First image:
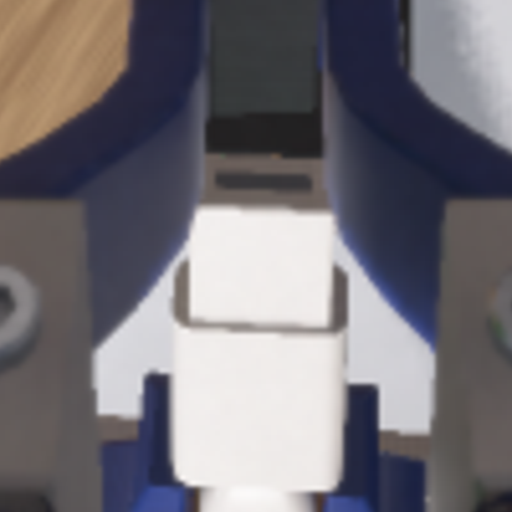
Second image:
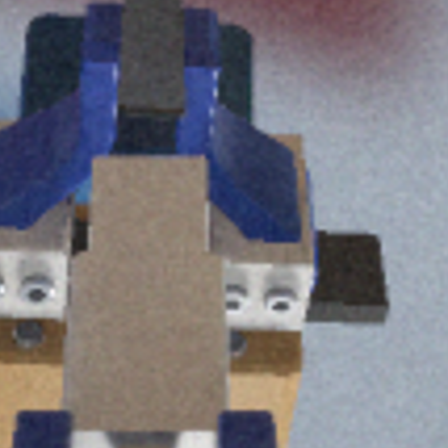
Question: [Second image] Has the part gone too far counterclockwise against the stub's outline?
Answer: Yes
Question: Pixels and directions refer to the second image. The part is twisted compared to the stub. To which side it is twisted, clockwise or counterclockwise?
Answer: Counterclockwise
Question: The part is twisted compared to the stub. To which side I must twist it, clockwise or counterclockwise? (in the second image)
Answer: Clockwise
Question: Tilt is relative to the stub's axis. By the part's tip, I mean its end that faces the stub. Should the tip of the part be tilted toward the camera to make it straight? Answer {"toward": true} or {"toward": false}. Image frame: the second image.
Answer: {"toward": false}
